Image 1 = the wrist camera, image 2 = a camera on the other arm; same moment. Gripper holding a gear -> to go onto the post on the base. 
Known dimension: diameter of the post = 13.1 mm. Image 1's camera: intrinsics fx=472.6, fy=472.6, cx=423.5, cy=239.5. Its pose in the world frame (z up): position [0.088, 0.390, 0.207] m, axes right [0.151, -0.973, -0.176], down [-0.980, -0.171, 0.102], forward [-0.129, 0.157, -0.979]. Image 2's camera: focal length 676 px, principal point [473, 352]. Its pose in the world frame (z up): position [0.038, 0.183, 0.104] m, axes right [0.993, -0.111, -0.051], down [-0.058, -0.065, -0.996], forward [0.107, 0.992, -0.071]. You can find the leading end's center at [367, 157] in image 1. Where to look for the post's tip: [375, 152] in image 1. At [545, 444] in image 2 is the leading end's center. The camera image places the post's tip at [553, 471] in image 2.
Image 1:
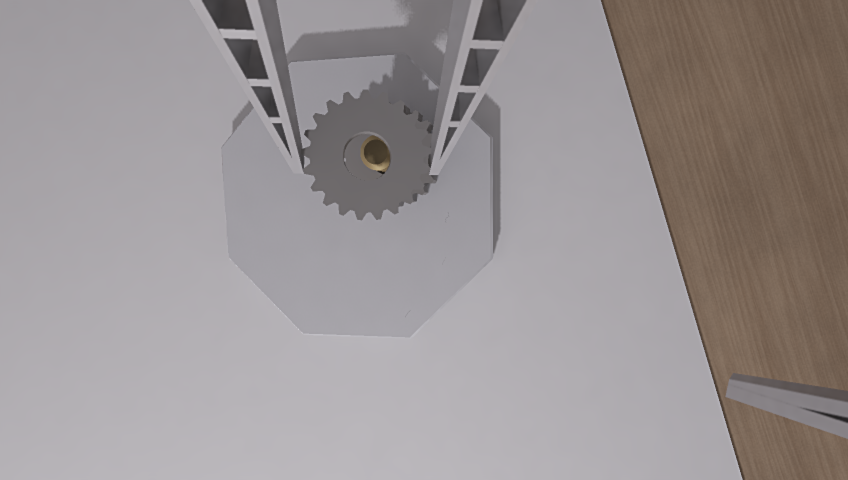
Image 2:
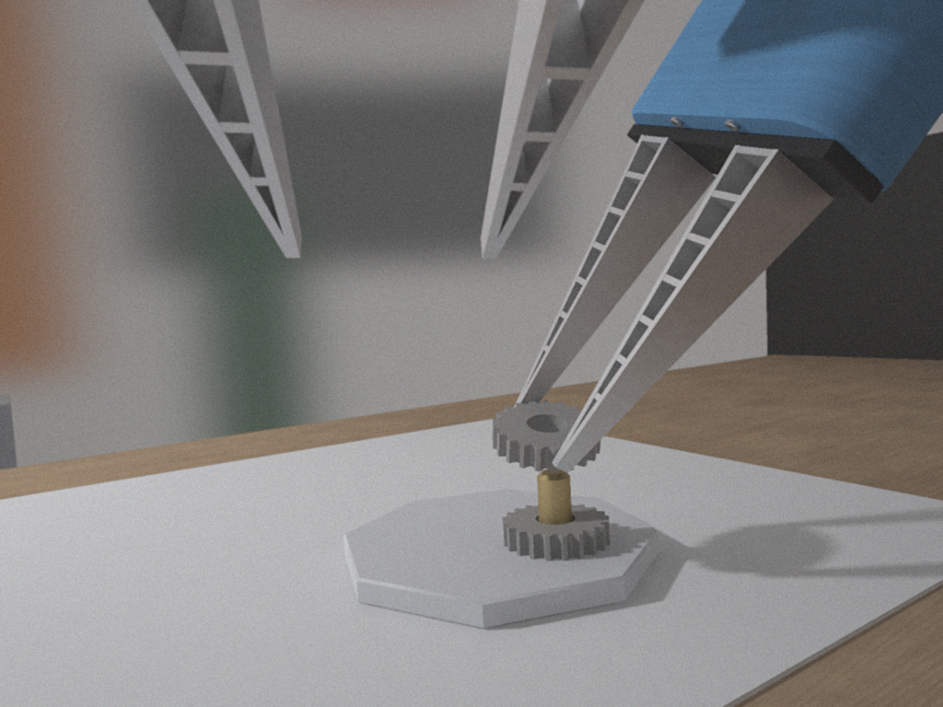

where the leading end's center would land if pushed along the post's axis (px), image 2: [547, 472]
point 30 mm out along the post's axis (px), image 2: [550, 395]
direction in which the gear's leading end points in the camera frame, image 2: [-0.01, 0.94, 0.35]
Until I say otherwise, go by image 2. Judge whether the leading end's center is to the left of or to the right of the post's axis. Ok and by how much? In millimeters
2 mm left
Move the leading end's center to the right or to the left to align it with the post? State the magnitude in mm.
2 mm right
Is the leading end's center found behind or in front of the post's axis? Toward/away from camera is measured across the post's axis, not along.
in front
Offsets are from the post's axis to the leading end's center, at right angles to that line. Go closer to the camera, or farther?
Farther.
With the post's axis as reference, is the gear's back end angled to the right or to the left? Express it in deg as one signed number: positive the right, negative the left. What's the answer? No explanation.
+4.8
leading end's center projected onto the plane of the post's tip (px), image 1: [376, 159]
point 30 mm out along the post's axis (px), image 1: [348, 144]
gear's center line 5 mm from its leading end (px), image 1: [367, 156]
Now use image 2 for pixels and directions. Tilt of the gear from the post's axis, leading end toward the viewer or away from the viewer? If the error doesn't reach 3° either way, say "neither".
away
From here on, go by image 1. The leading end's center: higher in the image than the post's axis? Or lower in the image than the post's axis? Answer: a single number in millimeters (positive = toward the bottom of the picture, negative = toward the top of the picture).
+3
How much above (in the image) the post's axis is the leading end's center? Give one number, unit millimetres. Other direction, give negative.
-3
